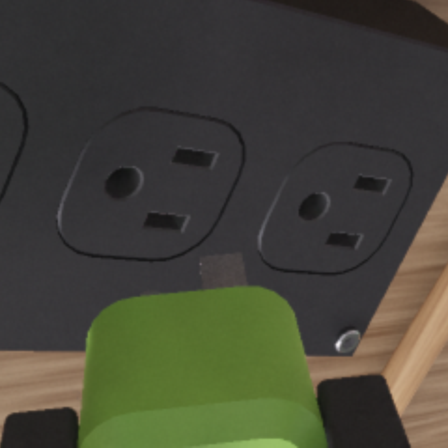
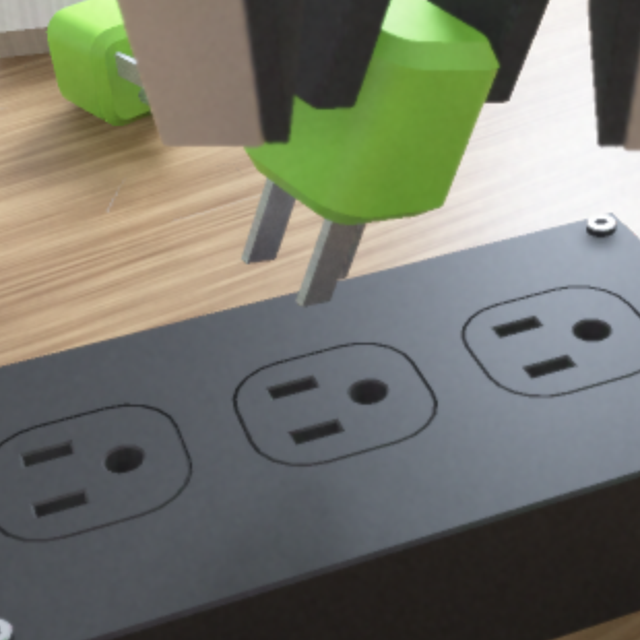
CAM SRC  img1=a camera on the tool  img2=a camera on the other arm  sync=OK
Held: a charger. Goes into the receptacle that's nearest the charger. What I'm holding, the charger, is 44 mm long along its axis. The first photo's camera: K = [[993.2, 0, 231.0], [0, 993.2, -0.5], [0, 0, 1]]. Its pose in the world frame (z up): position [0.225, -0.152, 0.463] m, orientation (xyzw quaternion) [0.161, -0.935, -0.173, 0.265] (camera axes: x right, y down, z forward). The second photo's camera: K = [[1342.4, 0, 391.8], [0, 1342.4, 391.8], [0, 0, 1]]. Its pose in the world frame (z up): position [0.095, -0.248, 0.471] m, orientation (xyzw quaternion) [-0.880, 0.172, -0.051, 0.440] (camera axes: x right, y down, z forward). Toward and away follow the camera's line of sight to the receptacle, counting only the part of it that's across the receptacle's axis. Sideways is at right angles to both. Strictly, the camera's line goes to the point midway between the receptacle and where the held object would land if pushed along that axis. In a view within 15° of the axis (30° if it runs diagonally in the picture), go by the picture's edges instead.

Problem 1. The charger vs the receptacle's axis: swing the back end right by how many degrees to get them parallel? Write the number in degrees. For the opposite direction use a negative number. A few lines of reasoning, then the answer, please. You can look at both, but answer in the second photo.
Tip at (307, 278)
30 mm back along its center line: (369, 102)
If it were straight, that would be at (286, 101)
The difference has a component of 82.5 px right
At about 6.91 px/mm, that's 82.5 / 6.91 = 11.9 mm
Its back end leans asin(11.9 / 30) = 23° that way, so its tip points left
Answer: -23
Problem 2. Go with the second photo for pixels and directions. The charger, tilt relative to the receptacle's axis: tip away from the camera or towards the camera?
Towards
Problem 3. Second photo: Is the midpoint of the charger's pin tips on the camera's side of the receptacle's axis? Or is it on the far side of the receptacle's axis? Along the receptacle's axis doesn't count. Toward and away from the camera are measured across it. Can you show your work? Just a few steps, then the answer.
The second photo: tip at (307, 278), receptacle at (334, 400)
The first photo: tip at (189, 298), receptacle at (154, 187)
Let g be the gap along the axis, d the offset away from the second photo's camera, and s the offset to the right in the second photo
s ≈ -2.0 mm
In the second photo it looks 19.6 mm out along the axis: 0.79 g + 0.61 d = 19.6
In the first photo it looks -4.9 mm across the axis (right is positive): -0.9 d - 0.43 s = -4.9
Solving: g = 19.9 mm, d = 6.4 mm
Answer: Far side
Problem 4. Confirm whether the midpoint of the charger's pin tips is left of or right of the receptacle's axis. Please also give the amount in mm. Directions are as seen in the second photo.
2.0 mm left
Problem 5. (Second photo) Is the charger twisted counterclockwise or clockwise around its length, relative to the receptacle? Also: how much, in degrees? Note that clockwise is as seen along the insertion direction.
26° counterclockwise
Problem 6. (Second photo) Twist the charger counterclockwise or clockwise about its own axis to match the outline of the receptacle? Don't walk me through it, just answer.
Clockwise
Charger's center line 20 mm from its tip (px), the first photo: (196, 382)
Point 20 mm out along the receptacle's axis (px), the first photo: (204, 262)
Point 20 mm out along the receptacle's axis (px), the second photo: (322, 297)
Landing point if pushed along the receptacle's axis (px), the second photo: (319, 379)
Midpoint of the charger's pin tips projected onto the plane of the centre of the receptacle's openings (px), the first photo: (141, 221)
